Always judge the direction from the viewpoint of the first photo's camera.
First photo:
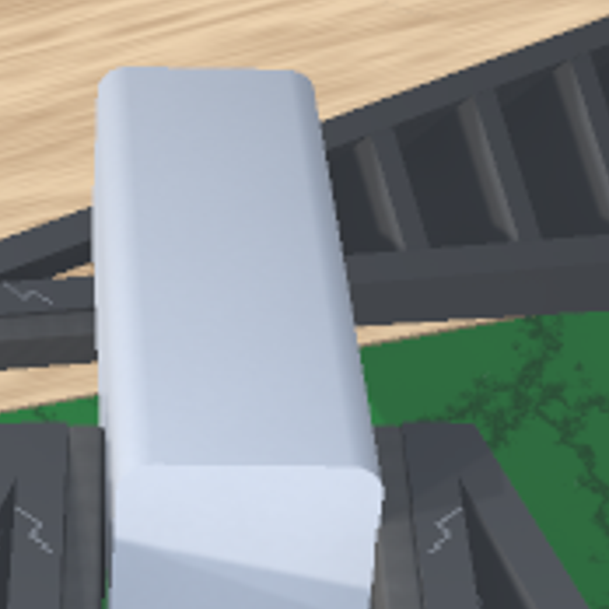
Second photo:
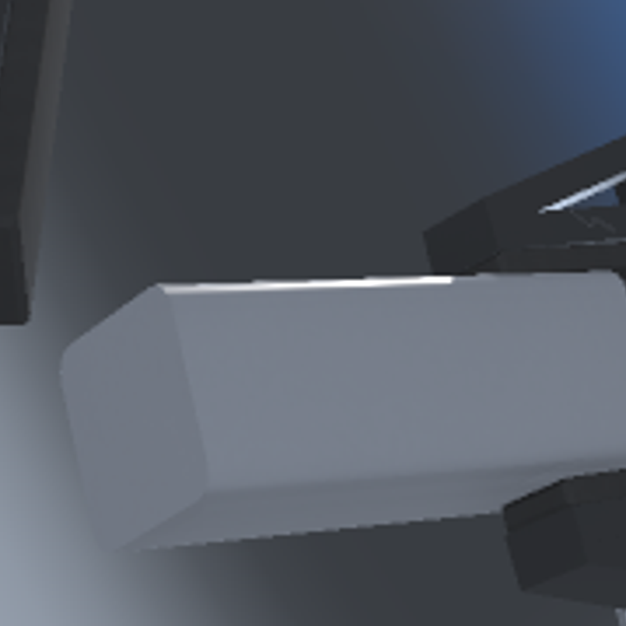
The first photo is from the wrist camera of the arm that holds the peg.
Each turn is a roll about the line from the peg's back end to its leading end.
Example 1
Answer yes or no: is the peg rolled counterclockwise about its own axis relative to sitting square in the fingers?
no
